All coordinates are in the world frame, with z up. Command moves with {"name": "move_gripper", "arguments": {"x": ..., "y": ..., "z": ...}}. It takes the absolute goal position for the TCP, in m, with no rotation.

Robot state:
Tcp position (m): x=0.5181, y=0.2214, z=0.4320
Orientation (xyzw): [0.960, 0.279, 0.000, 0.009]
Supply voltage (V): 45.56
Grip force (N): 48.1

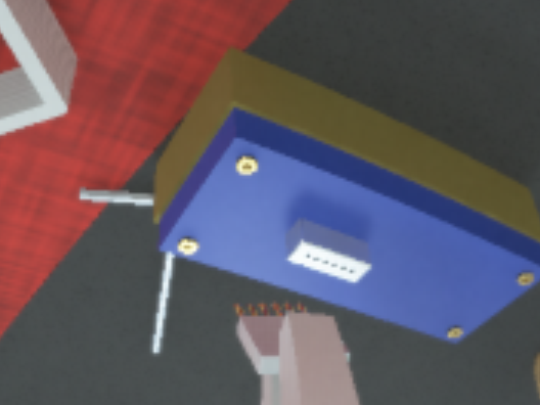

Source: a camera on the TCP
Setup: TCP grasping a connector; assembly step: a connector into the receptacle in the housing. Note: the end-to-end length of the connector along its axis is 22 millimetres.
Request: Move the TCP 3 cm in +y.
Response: {"name": "move_gripper", "arguments": {"x": 0.5181, "y": 0.2514, "z": 0.4320}}
